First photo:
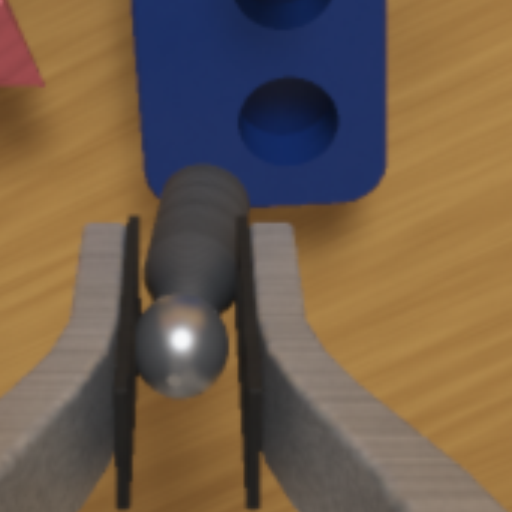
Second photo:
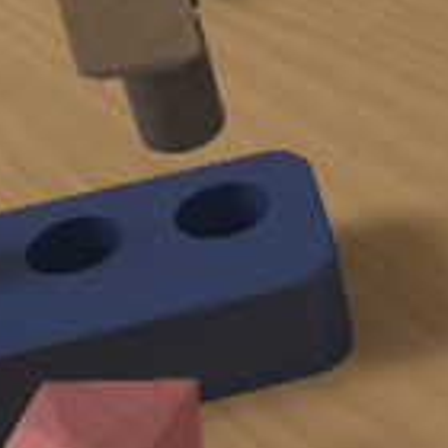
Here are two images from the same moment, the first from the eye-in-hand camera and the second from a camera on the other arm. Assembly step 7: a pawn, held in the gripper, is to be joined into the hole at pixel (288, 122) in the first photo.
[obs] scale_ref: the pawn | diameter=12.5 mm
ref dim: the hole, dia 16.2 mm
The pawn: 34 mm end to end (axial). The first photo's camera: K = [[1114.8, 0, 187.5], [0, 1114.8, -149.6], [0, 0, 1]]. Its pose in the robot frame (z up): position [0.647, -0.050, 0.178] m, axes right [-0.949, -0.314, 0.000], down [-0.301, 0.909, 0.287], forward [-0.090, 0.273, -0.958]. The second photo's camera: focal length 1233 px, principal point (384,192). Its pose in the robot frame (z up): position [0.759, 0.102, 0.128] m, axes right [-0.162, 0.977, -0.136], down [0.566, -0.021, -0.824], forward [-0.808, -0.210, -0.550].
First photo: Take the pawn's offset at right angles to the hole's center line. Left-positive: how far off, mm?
13 mm
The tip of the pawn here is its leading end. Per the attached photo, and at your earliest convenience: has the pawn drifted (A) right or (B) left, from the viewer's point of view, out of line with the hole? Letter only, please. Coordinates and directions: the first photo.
B
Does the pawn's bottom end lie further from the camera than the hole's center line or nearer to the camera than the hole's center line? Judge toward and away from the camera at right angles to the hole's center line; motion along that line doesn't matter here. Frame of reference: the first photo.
nearer
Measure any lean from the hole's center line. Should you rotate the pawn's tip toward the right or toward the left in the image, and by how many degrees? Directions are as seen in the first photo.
Toward the left, 7°
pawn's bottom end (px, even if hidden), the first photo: (205,201)
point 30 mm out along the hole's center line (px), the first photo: (307,237)
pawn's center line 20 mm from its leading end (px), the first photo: (189,295)
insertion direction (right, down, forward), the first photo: [0.00, -0.29, 0.96]
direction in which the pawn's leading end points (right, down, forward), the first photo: [0.12, -0.28, 0.95]
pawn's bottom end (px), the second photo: (183,128)
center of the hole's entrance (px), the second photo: (222,209)
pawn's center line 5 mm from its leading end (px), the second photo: (175,100)
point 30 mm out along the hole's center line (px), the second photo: (181,46)
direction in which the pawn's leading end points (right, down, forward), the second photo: [0.12, 0.76, 0.64]
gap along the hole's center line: 24 mm
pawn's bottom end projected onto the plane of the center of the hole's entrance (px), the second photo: (218,259)
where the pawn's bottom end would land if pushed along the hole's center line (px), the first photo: (203,114)
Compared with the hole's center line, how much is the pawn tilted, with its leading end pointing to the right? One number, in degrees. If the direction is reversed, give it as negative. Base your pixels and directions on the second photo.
1
